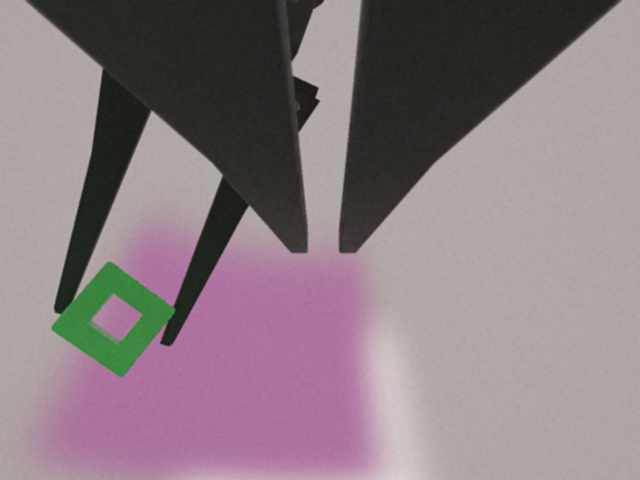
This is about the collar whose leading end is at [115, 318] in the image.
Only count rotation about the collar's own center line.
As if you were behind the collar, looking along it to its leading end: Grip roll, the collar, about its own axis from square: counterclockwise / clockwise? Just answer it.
Counterclockwise
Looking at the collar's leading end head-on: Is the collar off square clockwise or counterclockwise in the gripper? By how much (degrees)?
18 deg clockwise
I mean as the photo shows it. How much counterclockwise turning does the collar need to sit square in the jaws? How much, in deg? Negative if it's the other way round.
18
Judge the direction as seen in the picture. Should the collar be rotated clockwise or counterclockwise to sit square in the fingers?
Counterclockwise
